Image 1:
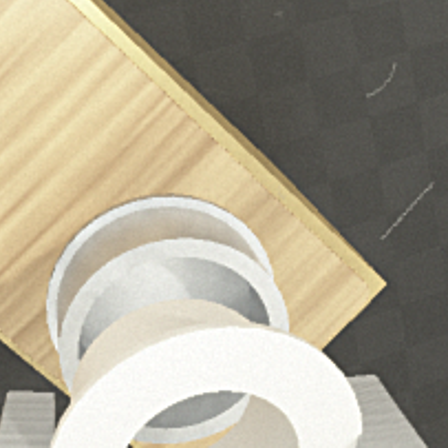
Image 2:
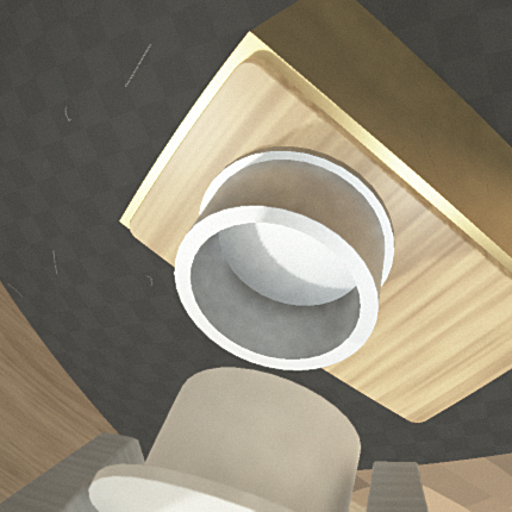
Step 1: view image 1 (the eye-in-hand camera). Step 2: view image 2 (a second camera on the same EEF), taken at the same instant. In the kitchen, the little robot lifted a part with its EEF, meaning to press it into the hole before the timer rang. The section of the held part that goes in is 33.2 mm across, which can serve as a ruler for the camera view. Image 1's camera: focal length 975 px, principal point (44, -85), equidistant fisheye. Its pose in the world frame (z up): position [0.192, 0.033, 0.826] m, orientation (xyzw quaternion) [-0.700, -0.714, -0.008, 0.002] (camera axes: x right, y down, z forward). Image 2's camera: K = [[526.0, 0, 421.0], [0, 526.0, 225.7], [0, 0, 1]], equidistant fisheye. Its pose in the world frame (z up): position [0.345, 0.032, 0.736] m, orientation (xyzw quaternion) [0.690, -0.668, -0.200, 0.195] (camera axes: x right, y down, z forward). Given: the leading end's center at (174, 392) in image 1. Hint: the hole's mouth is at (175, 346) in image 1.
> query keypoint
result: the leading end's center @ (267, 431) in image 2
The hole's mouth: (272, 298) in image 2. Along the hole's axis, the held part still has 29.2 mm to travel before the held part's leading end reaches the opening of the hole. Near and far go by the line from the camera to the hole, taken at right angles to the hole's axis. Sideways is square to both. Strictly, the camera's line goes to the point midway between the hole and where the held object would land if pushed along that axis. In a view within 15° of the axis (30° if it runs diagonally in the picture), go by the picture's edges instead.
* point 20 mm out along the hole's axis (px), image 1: (192, 395)
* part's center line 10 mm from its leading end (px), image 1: (187, 421)
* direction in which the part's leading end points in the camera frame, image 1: [-0.08, 0.00, 1.00]
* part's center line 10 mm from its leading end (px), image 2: (251, 478)
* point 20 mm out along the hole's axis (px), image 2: (247, 369)
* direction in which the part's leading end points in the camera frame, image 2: [0.09, -0.54, 0.84]
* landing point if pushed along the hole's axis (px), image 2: (297, 319)
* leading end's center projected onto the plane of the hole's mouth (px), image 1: (152, 319)

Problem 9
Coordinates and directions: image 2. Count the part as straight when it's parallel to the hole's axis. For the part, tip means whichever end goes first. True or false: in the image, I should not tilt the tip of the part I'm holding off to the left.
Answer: False

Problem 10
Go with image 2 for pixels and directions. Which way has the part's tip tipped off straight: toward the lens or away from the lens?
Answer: Toward the lens, by 1.9°.

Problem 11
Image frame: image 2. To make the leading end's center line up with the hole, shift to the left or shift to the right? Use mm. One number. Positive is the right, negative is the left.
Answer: -6.5

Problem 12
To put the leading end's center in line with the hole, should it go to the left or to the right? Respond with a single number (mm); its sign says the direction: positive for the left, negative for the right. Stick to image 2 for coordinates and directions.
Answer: 6.5

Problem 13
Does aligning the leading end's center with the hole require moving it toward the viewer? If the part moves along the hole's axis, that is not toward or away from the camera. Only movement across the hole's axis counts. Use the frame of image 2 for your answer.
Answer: yes

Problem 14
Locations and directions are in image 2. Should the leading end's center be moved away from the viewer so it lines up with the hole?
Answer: no
